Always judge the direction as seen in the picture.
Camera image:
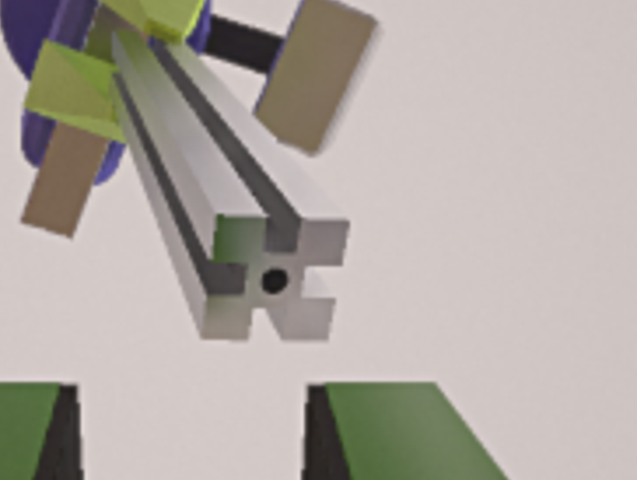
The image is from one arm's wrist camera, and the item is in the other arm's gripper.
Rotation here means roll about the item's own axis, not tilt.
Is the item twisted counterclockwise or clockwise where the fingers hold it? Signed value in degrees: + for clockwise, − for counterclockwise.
-17
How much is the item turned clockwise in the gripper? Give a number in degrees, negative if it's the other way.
-17
